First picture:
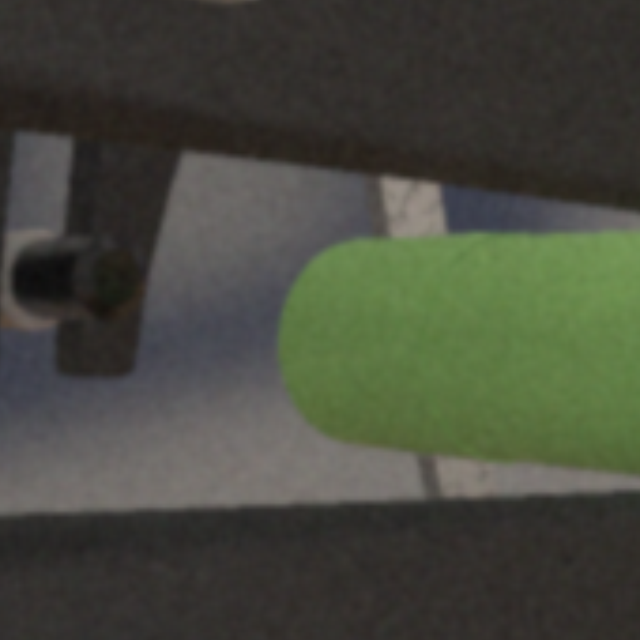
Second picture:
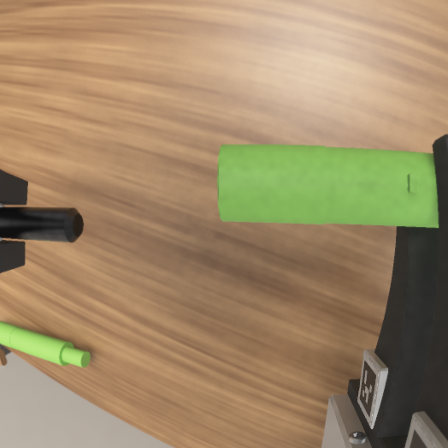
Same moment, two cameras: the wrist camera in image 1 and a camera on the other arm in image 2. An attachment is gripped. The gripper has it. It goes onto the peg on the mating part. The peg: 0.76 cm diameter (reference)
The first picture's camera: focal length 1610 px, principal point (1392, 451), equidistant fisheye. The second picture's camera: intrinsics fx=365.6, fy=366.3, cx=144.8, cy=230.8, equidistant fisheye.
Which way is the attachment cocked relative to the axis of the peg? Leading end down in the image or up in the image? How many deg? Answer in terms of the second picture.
0°
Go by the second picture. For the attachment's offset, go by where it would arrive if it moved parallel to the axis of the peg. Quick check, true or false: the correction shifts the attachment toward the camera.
True
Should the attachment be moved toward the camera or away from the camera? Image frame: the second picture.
toward the camera
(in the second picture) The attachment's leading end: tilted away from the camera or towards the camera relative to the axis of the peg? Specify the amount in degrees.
0°
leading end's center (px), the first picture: (361, 342)
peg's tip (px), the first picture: (116, 276)
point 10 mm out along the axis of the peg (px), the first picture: (158, 275)
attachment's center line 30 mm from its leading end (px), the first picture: (598, 352)
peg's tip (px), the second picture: (78, 225)
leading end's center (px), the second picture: (222, 182)
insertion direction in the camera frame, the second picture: [-0.95, -0.04, 0.31]
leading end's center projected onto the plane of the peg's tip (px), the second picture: (89, 182)
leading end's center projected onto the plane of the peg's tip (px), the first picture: (206, 334)
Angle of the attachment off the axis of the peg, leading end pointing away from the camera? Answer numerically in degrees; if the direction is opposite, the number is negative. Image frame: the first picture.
0
